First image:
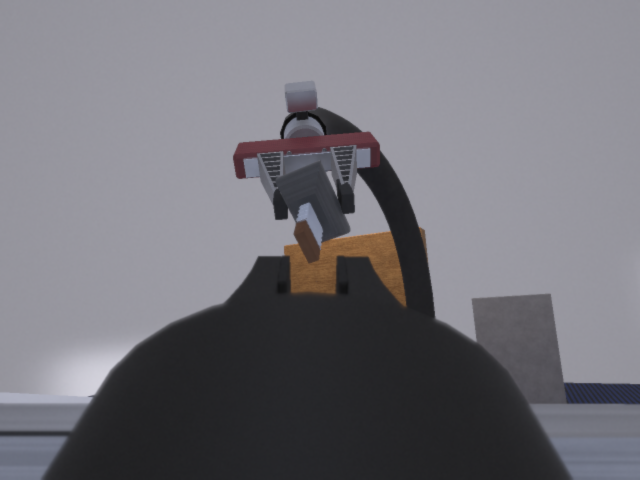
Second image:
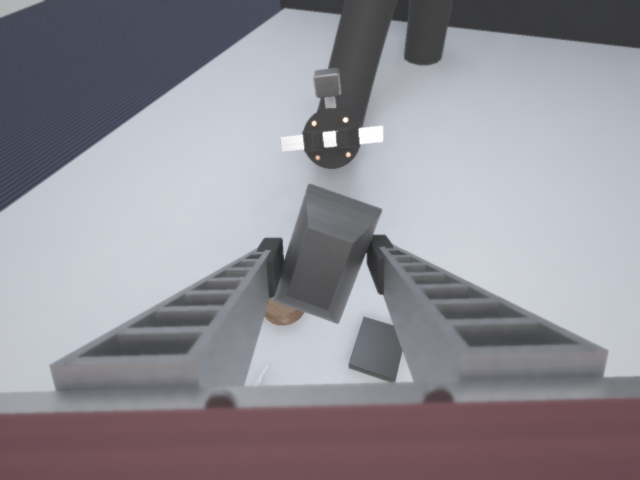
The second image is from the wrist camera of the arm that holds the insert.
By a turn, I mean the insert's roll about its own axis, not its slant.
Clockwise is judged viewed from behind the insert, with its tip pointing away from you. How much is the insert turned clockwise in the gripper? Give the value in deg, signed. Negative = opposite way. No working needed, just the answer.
20
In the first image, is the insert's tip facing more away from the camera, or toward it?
toward
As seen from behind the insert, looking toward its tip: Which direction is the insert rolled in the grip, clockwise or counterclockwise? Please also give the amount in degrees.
clockwise, 20°
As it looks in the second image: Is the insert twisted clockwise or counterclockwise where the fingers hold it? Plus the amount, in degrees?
clockwise, 20°
